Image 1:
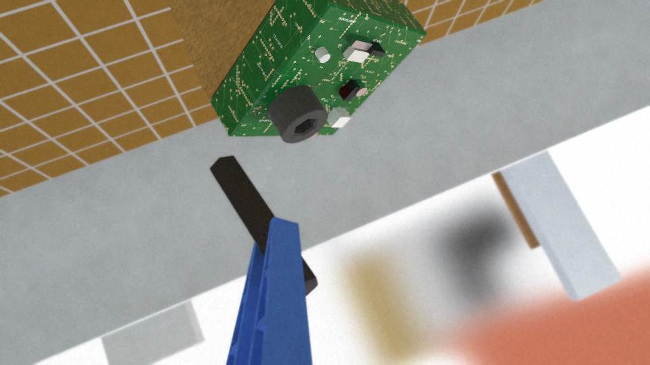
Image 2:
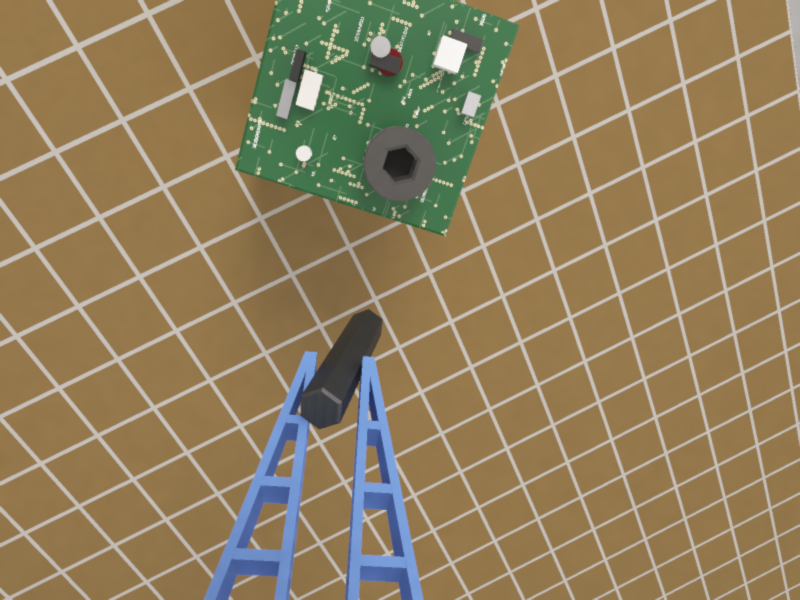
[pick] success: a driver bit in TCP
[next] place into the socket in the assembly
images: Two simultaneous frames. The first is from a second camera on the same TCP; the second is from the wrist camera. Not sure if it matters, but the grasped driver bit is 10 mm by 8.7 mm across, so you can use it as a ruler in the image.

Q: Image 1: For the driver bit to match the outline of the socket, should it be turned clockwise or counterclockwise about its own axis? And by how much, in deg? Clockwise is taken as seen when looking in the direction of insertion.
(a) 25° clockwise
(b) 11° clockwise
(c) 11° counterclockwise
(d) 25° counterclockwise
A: b
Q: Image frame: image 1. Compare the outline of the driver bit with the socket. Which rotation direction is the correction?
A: Clockwise
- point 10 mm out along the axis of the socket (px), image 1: (317,147)
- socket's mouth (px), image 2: (400,165)
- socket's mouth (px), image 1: (305,127)
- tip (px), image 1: (222,164)
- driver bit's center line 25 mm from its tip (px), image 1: (259,221)
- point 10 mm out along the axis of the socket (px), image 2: (402,168)
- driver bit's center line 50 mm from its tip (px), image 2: (321,408)
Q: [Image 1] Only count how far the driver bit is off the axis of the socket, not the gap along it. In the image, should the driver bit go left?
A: No
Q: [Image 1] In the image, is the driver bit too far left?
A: Yes
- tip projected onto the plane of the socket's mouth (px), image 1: (207,135)
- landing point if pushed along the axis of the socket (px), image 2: (367,310)
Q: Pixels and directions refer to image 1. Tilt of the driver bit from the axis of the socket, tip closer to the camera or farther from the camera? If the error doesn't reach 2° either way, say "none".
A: farther
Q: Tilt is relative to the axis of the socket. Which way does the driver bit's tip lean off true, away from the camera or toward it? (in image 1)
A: Away
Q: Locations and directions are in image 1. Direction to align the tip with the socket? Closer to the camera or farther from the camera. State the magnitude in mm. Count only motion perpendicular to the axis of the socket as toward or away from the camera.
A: farther, 31.6 mm
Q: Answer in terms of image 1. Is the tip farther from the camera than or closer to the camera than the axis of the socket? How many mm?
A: closer, 31.6 mm
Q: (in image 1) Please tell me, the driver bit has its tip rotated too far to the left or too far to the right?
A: Too far to the left.
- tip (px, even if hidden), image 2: (367,324)
